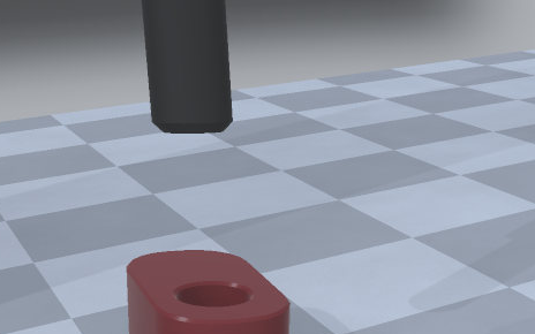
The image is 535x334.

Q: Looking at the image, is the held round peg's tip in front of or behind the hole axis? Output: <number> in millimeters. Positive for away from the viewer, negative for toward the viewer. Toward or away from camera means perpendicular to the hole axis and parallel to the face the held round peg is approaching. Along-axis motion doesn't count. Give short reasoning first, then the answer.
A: Tip at (193,131), hole at (213,293)
Gap along the axis ≈ 35.2 mm
Pushed straight in, it lands at (195,298)
Its miss has a component of 5.4 px toward the viewer
Scale that way ≈ 1.54 px/mm
Offset = 5.4 / 1.54 = 3.5 mm
Answer: -3.5

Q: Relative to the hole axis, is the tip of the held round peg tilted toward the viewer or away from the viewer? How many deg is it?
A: toward, 6°
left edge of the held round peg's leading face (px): (163,132)
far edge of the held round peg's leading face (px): (193,130)
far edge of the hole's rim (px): (213,281)
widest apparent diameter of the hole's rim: 74 px
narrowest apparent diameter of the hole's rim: 24 px
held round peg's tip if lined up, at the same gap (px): (213,129)
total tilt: 7°
